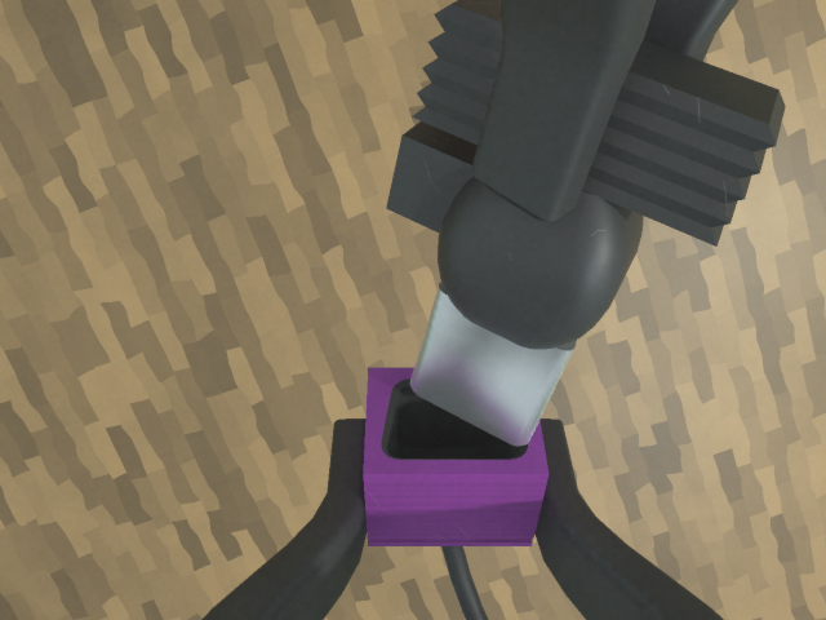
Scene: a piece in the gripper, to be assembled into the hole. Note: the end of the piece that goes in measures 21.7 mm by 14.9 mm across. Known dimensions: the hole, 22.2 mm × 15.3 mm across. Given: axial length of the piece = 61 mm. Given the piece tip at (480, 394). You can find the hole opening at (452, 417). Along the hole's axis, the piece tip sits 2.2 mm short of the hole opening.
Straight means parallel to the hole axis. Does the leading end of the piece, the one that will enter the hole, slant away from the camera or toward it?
toward
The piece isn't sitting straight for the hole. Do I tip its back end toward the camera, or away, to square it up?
Toward
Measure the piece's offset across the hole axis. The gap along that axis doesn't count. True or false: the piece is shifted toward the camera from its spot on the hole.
False
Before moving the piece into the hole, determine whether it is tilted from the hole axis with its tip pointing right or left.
Left
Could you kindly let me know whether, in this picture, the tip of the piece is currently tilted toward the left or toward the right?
The tip is tilted toward the left.
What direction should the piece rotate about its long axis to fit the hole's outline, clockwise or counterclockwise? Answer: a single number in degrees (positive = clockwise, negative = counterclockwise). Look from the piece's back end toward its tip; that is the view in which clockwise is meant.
-28
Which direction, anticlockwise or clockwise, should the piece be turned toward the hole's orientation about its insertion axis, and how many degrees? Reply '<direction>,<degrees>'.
anticlockwise,28
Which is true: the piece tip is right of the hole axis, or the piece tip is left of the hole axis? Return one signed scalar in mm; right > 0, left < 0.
+4
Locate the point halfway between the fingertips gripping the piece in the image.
(569, 168)
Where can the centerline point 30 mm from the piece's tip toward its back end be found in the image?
(534, 255)
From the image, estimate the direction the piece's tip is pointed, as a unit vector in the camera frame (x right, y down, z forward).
[-0.20, 0.74, 0.64]
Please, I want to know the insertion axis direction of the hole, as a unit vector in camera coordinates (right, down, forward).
[0.00, 0.72, 0.69]
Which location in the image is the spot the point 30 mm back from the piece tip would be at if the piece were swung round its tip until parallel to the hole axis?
(494, 258)
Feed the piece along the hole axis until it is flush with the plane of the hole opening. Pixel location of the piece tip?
(479, 402)
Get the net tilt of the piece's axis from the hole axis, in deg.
12 deg
